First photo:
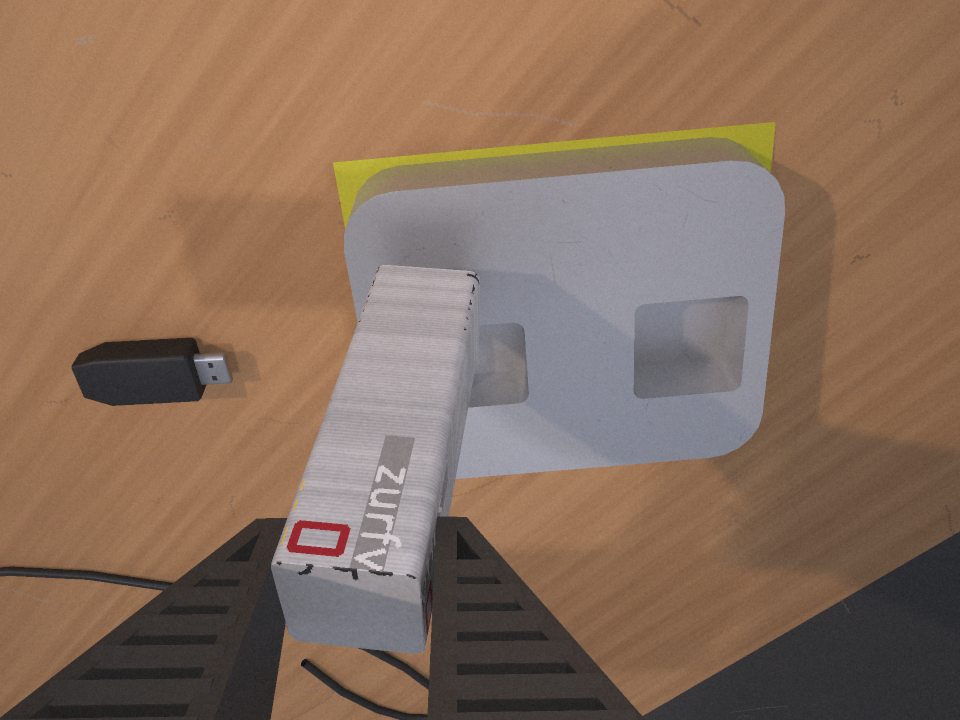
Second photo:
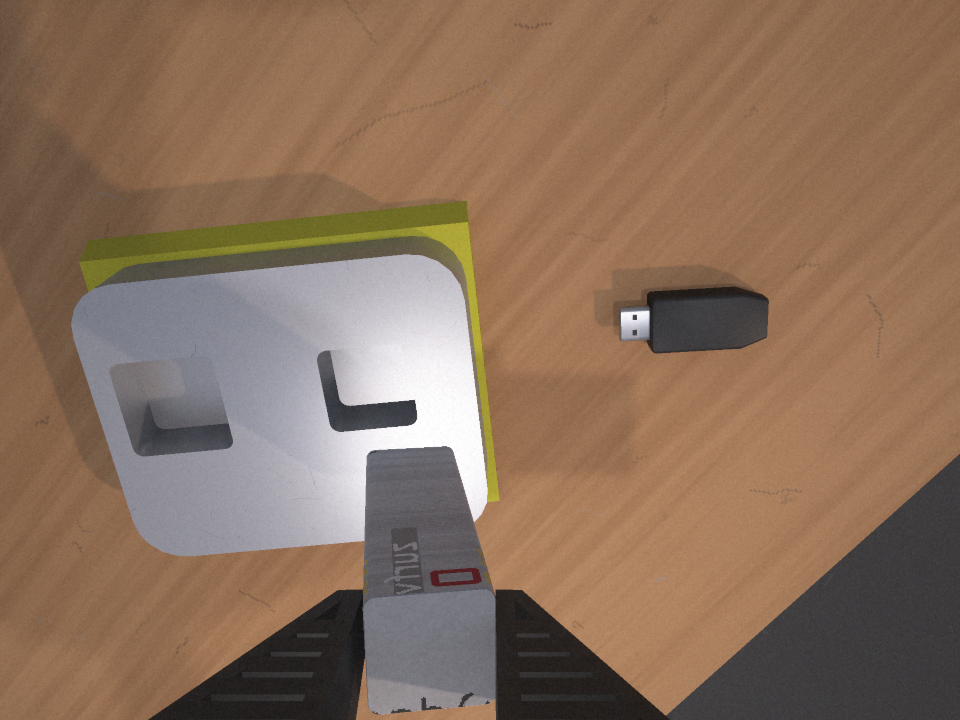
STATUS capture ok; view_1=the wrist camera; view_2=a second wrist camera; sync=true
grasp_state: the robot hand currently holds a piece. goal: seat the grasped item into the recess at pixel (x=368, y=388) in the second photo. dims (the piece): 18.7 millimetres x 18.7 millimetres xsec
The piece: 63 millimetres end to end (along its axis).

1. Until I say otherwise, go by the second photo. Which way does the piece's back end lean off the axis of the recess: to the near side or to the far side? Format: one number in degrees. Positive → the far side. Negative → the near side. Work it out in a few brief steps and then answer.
Leading end at (411, 488)
50 mm back along its center line: (425, 605)
If it were straight, that would be at (386, 655)
The difference has a component of 50.8 px to the near side
At about 4.99 px/mm, that's 50.8 / 4.99 = 10.2 mm
Its back end leans asin(10.2 / 50) = 12° that way, so its leading end points to the far side
Answer: -12

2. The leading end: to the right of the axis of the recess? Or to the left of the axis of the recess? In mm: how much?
13.9 mm right

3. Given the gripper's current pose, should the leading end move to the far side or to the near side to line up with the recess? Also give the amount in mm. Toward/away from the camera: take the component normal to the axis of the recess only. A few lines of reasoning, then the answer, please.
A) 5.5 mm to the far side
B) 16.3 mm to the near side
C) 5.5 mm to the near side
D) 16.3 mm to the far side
The second photo: leading end at (411, 488), recess at (368, 388)
The first photo: leading end at (429, 309), recess at (479, 367)
Let g be the gap along the axis, d the offset away from the second photo's camera, and s the offset to the right in the second photo
s ≈ 13.9 mm
In the second photo it looks 18.0 mm out along the axis: 0.44 g + 0.89 d - 0.08 s = 18.0
In the first photo it looks -11.1 mm out along the axis: 0.53 g - 0.82 d - 0.24 s = -11.1
Solving: g = 10.5 mm, d = 16.3 mm
Answer: B

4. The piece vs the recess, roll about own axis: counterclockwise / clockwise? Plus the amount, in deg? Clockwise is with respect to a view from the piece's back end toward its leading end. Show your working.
Across its leading end, its midline runs from (368, 491) to (454, 486)
Matched to the recess, that would run from (368, 495) to (454, 482)
So it's rolled about 6° clockwise
Answer: 6° clockwise

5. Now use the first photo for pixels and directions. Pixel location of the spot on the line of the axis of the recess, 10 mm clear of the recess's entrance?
(480, 393)

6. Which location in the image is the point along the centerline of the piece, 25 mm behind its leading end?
(404, 403)

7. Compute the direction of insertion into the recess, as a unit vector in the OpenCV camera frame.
[-0.03, -0.52, 0.85]

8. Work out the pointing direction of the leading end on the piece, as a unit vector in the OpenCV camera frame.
[0.11, -0.66, 0.74]

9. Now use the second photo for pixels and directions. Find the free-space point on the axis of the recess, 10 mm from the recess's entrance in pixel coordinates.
(361, 409)

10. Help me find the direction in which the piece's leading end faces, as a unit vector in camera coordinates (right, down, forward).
[-0.13, -0.22, 0.97]

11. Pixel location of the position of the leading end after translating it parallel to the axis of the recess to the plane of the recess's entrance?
(415, 464)

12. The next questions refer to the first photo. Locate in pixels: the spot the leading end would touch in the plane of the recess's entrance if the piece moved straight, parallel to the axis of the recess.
(431, 284)

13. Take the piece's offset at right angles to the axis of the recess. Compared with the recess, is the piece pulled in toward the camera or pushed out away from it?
Pulled in

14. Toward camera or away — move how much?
18.9 mm away from the camera.
